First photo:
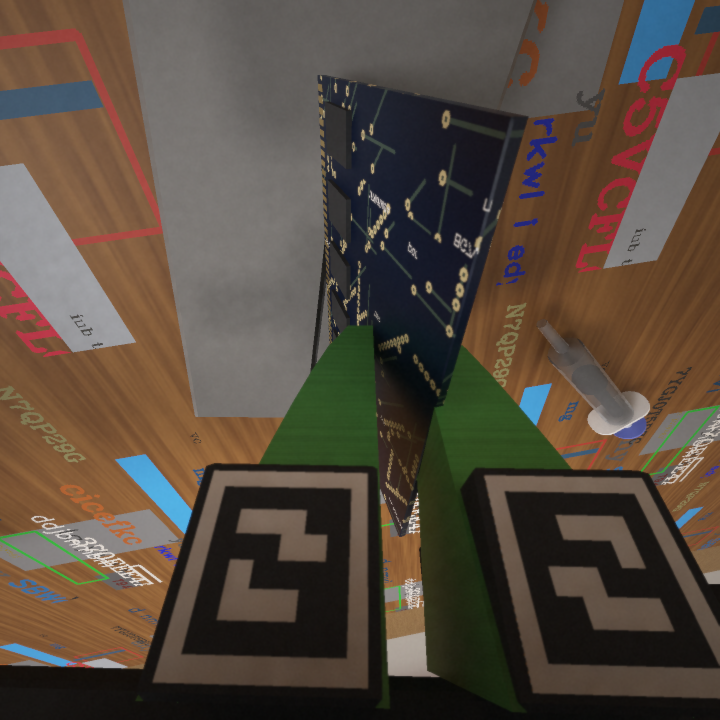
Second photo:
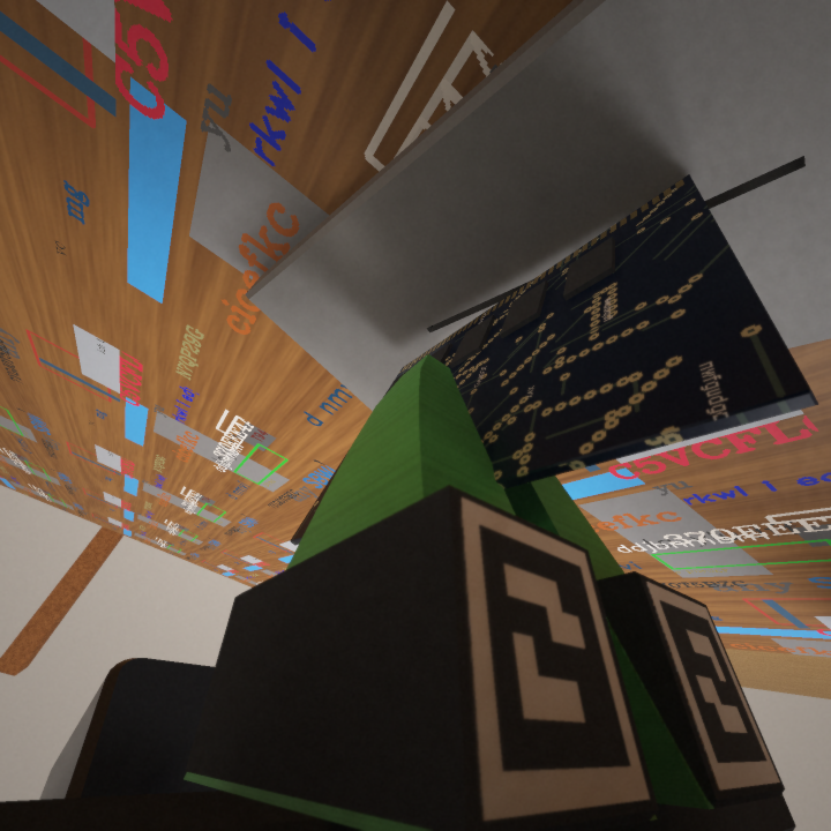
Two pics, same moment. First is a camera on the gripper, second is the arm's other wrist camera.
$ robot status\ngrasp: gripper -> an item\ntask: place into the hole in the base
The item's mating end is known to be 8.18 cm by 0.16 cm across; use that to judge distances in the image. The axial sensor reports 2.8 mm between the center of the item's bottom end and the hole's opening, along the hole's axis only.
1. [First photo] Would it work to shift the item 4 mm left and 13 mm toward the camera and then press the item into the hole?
No. That move goes the wrong way. Swing the item's back end 9.4° left and 4.6° toward the camera, pivoting on its leading end. Twist it 9.3° clockwise, as seen from its back end. Shift the item 4 mm left and 13 mm away from the camera. Then push it straight in.
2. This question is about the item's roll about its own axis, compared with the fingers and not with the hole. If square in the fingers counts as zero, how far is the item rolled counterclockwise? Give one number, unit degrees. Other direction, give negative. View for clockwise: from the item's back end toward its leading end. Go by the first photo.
-1.2
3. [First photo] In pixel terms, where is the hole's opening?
(321, 295)
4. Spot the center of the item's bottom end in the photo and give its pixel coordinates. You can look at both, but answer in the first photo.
(328, 257)
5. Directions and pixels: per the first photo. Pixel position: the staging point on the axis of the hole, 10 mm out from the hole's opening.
(323, 310)
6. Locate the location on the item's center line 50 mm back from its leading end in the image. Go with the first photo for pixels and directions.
(394, 371)
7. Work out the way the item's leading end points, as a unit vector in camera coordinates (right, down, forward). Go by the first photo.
[-0.31, -0.64, 0.70]
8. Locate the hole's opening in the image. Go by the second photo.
(562, 270)
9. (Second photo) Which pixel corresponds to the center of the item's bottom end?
(507, 300)
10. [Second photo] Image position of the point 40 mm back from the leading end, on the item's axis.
(467, 397)
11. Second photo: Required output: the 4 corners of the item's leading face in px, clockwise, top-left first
(406, 364), (677, 181), (681, 188), (409, 368)
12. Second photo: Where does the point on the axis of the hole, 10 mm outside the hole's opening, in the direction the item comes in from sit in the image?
(560, 295)
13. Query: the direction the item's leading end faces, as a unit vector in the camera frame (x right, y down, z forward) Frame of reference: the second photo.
[0.35, -0.65, 0.68]
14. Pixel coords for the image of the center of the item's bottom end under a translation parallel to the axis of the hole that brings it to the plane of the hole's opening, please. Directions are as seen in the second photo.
(509, 293)
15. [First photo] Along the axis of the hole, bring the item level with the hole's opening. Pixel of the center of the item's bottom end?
(327, 253)
